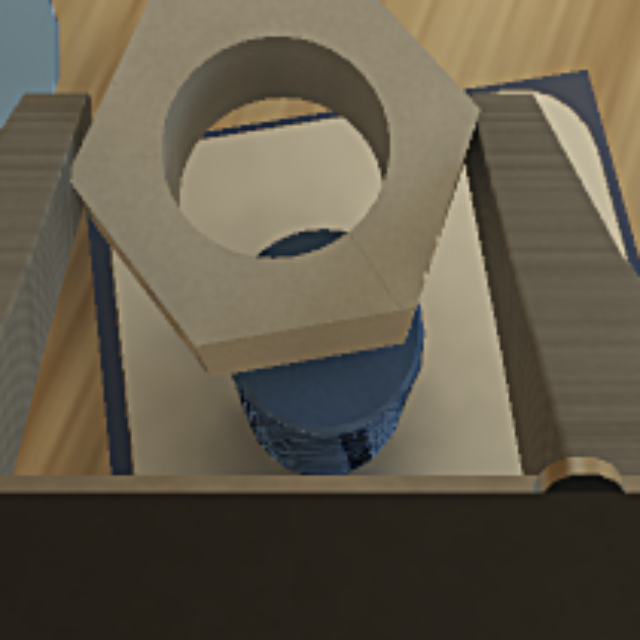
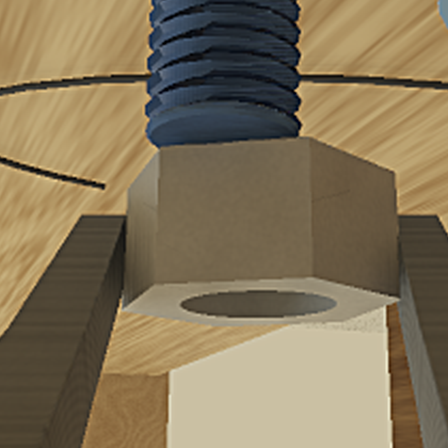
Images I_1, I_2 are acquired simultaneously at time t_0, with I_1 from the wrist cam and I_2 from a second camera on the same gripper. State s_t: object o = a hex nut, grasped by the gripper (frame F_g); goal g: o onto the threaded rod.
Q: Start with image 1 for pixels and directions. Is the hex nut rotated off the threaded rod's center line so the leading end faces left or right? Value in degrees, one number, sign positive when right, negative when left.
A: 0
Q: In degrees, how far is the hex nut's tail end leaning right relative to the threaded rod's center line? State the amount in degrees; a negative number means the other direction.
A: 0
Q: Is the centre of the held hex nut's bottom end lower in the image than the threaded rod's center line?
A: No
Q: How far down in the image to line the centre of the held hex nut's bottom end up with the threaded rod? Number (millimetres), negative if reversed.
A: 12.5
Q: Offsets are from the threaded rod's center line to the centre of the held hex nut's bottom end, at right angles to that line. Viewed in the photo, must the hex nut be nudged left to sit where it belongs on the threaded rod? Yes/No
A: No
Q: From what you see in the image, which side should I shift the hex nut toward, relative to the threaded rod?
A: The right
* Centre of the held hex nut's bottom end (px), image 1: x=281, y=195
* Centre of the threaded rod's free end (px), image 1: x=323, y=327
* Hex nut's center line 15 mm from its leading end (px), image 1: x=276, y=149
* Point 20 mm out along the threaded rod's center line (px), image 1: x=324, y=281
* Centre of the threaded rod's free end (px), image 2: x=222, y=139
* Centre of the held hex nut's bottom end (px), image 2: x=258, y=179
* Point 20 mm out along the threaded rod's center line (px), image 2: x=219, y=301
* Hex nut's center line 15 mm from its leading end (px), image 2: x=258, y=289
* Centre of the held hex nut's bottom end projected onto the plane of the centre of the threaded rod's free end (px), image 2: x=258, y=170
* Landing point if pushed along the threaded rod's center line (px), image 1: x=281, y=198
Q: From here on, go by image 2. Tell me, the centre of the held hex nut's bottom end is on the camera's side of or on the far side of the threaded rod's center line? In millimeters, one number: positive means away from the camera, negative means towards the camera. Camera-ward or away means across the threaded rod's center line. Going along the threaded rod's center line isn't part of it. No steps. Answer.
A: 12.3
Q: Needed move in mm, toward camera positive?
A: 12.3 mm
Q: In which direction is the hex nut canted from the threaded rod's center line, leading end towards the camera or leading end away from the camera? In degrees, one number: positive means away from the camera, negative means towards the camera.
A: 0
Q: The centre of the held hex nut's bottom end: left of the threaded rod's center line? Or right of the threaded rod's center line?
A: Right
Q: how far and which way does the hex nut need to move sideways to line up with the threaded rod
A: 4.7 mm left
